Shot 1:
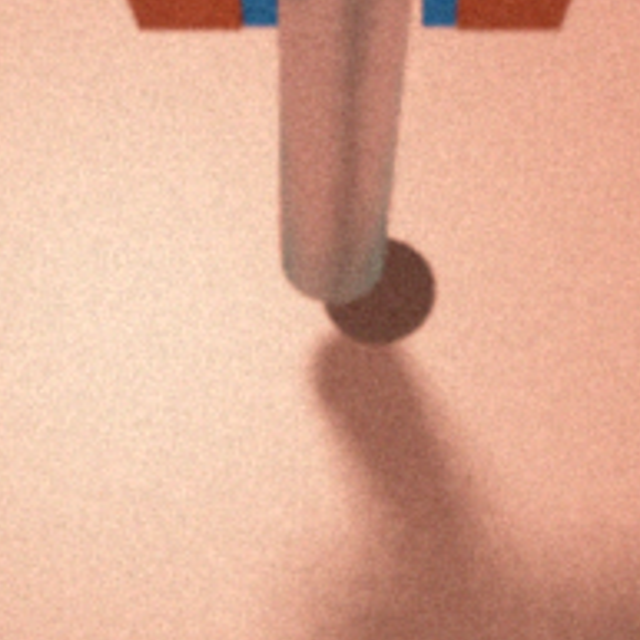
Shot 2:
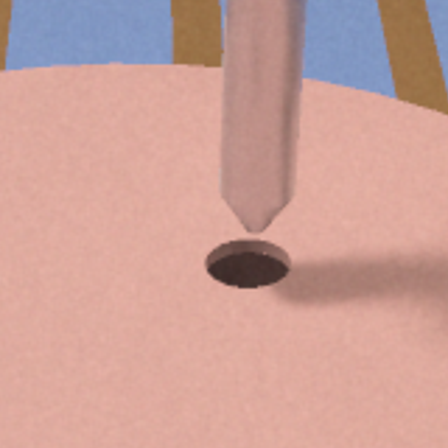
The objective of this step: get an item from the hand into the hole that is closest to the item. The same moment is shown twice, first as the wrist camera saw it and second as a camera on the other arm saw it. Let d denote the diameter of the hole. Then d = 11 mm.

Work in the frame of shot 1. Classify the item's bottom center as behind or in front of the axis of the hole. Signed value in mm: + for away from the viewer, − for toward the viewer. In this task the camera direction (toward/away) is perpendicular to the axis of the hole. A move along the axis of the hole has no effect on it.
-2.4
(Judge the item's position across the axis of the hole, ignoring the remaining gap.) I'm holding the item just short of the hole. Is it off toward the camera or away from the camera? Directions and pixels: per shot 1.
It's off toward the camera.
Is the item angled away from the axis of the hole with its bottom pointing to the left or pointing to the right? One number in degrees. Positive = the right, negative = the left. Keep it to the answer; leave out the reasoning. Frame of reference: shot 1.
-2
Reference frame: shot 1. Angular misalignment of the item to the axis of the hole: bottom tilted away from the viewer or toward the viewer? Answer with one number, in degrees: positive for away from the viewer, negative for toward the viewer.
2
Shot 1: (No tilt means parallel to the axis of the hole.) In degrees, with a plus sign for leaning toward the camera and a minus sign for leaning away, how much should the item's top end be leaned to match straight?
-2°
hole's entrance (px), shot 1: [378, 289]
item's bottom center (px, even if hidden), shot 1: [331, 277]
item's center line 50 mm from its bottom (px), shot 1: [344, 13]
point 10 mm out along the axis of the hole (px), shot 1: [378, 245]
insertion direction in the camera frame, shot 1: [0.00, 0.55, 0.83]
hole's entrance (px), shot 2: [248, 263]
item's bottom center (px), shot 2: [255, 228]
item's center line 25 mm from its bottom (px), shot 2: [264, 46]
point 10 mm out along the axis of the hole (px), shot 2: [248, 197]
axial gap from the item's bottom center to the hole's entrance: 8.6 mm
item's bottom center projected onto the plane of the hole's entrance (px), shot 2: [255, 285]
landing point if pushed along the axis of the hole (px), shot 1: [332, 313]
